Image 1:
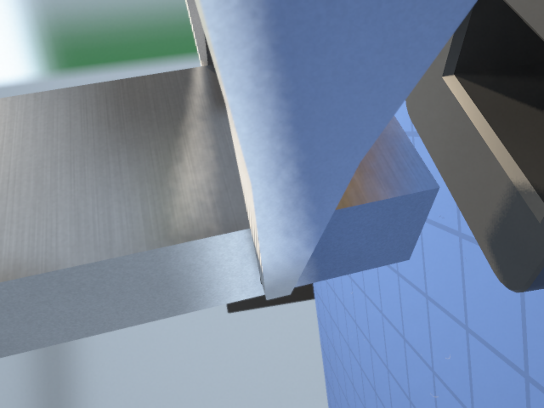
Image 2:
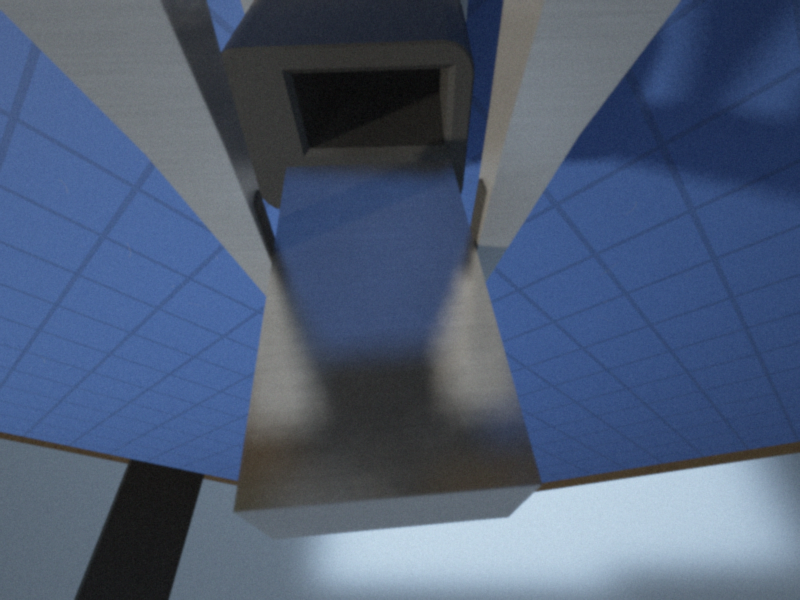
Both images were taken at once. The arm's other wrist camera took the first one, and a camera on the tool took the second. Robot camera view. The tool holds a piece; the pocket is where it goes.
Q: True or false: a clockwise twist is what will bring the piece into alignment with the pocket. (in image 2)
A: False
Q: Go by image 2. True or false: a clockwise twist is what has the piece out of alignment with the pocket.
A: True
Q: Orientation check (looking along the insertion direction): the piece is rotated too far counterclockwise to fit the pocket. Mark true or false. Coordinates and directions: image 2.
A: False
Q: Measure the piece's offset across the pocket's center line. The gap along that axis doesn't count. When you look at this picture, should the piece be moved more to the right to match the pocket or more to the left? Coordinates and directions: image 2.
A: left
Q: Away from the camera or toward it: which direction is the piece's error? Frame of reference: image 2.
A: Away from the camera.
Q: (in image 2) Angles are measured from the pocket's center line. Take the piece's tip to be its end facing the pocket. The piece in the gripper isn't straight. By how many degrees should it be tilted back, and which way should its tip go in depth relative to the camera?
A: 3°, tip toward the camera
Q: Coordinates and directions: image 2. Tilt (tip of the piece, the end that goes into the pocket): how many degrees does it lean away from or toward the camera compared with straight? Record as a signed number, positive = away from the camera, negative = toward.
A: 3°
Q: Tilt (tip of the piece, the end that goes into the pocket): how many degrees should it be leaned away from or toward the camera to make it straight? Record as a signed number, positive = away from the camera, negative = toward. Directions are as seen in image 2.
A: -3°
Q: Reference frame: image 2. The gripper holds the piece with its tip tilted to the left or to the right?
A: The tip is tilted to the left.
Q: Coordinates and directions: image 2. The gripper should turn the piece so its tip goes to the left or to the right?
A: So the tip goes to the right.
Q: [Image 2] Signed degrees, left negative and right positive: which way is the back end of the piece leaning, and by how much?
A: +5°
